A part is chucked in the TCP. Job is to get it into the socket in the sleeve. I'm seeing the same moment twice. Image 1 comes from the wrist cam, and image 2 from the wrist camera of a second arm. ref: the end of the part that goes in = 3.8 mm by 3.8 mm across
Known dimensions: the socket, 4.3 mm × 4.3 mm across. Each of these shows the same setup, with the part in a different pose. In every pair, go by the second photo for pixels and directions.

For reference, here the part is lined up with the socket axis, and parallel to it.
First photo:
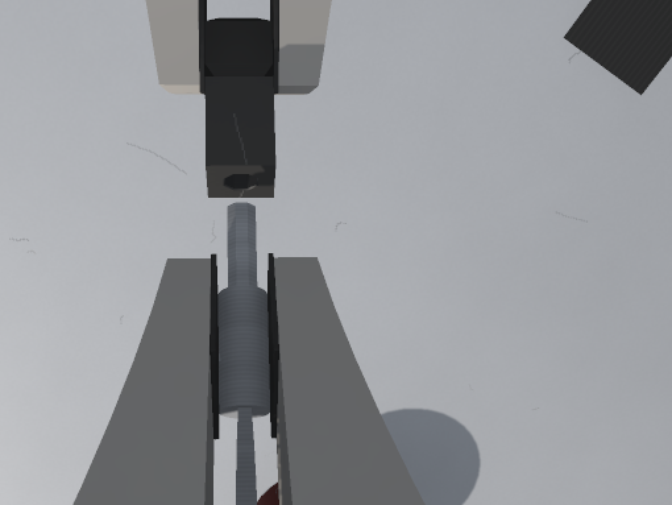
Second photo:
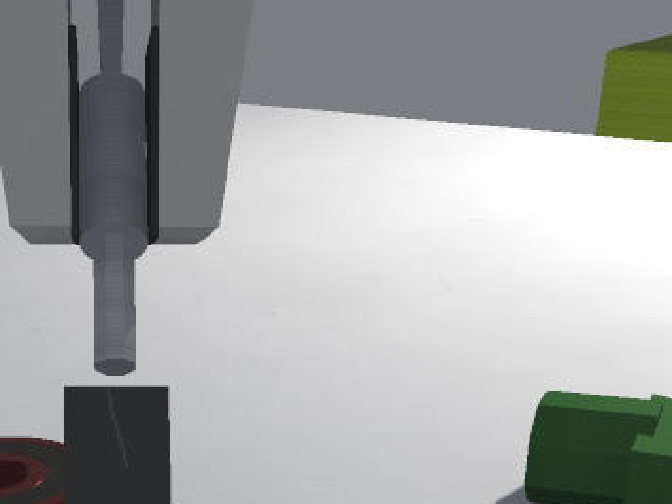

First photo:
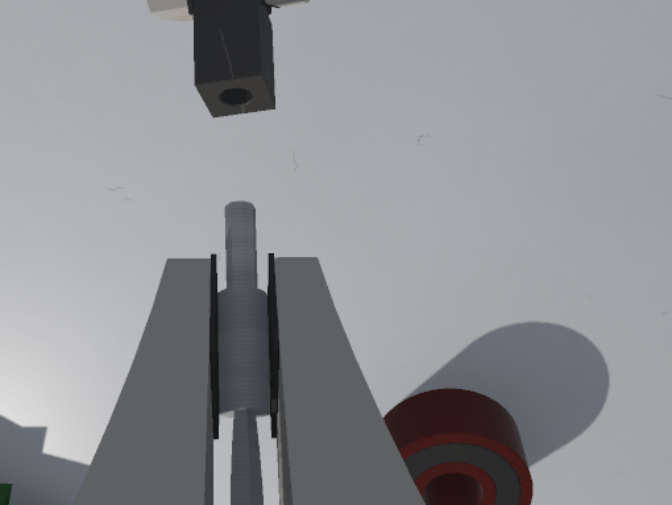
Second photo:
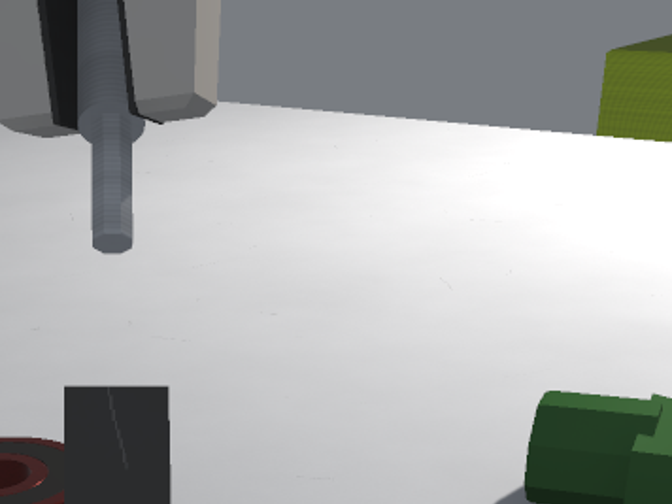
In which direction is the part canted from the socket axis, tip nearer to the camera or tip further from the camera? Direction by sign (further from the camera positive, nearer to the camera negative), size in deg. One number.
0
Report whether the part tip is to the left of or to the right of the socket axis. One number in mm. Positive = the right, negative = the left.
-0.1
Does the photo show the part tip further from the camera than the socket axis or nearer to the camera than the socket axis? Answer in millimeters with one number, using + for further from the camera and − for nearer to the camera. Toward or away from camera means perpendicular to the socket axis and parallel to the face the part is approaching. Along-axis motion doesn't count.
-0.1
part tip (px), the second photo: (112, 244)
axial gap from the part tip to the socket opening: 16.1 mm
